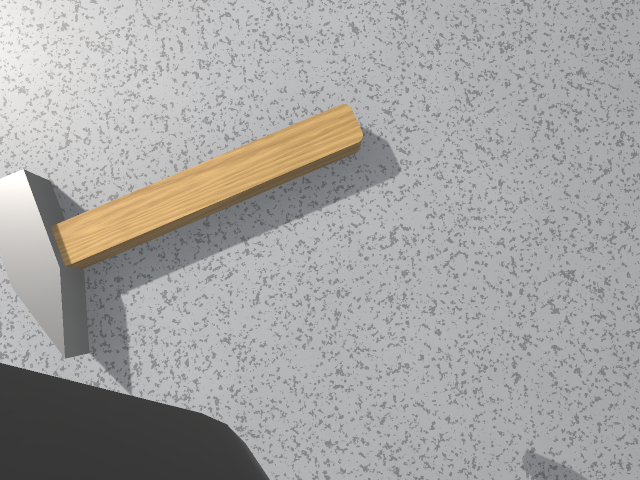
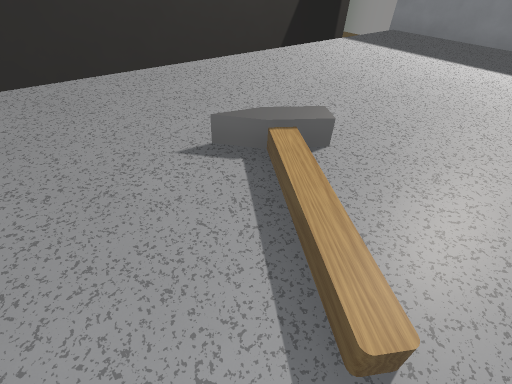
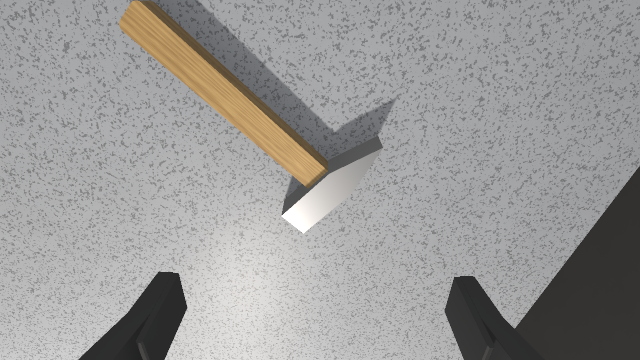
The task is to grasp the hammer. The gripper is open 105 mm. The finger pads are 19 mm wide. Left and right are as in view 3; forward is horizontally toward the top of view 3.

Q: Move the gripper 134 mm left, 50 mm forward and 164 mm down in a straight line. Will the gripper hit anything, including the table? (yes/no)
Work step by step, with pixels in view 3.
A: Path of the gripper's tip: [316, 292] to [143, 78]
Height above the table: 169 mm to 5 mm
After 198 mm, a finger hits the hammer at [226, 102].
Answer: yes
